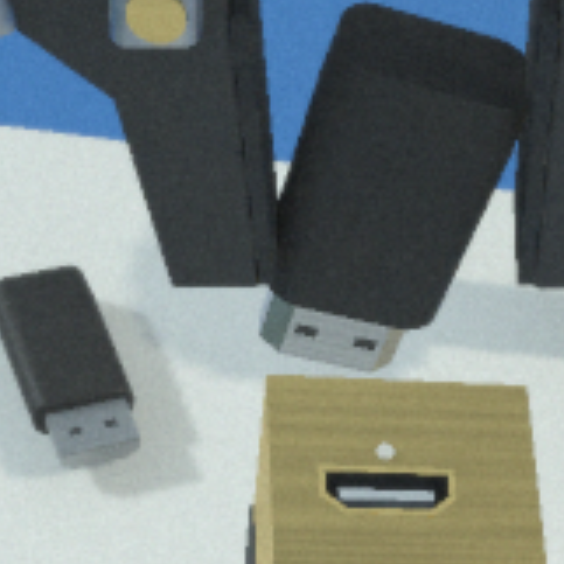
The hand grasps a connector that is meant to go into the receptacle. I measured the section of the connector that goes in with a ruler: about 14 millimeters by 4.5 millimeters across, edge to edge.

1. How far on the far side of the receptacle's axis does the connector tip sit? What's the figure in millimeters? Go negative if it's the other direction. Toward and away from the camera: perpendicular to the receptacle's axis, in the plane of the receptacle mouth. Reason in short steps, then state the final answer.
Leading end at (325, 347), receptacle at (387, 490)
Gap along the axis ≈ 21.5 mm
Pushed straight in, it lands at (307, 474)
Its miss has a component of 0.4 px to the far side
Scale that way ≈ 7.16 px/mm
Offset = 0.4 / 7.16 = 0.1 mm
Answer: 0.1

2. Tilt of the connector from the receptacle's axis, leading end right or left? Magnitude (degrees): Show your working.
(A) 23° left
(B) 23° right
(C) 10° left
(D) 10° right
Leading end at (325, 347)
30 mm back along its center line: (414, 120)
If it were straight, that would be at (357, 112)
The difference has a component of 57.6 px right
At about 11.57 px/mm, that's 57.6 / 11.57 = 5.0 mm
Its top leans asin(5.0 / 30) = 10° that way, so its leading end points left
Answer: C

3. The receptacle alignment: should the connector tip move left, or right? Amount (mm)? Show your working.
Leading end at (325, 347), receptacle at (387, 490)
Gap along the axis ≈ 21.5 mm
Pushed straight in, it lands at (307, 474)
Its miss has a component of 81.8 px left
Scale that way ≈ 8.68 px/mm
Offset = 81.8 / 8.68 = 9.4 mm
Answer: right, 9.4 mm

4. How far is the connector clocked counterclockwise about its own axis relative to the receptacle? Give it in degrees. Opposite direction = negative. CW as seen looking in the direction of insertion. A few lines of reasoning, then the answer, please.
Across its leading end, its midline runs from (258, 333) to (389, 361)
Matched to the receptacle, that would run from (258, 336) to (389, 358)
So it's rolled about 3° clockwise
Answer: -3

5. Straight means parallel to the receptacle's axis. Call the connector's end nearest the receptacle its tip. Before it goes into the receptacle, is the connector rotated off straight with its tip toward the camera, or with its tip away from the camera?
It's rotated with its tip toward the camera.
